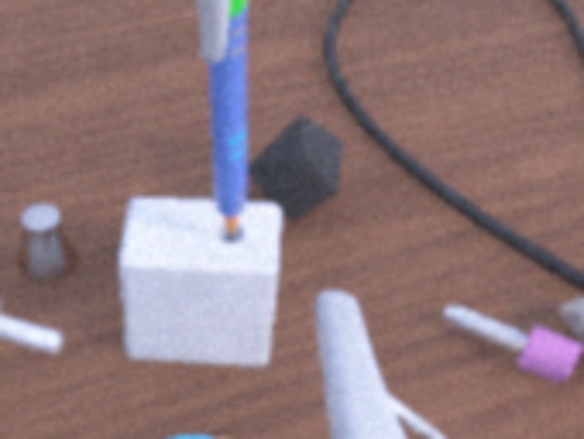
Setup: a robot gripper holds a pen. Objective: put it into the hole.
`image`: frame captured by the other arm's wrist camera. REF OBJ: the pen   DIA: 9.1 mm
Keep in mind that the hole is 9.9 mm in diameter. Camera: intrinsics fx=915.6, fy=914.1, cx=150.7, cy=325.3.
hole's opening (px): (231, 232)
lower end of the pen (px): (231, 236)
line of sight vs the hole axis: 46°
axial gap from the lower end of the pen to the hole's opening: 3.1 mm
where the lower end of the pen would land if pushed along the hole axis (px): (231, 243)
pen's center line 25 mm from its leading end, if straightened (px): (235, 174)
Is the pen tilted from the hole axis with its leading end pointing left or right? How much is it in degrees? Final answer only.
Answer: 3° right
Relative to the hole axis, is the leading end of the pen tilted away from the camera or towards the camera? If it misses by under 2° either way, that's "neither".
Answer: away
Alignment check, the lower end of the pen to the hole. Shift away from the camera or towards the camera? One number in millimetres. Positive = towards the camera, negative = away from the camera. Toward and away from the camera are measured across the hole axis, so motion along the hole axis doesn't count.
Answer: -4.7
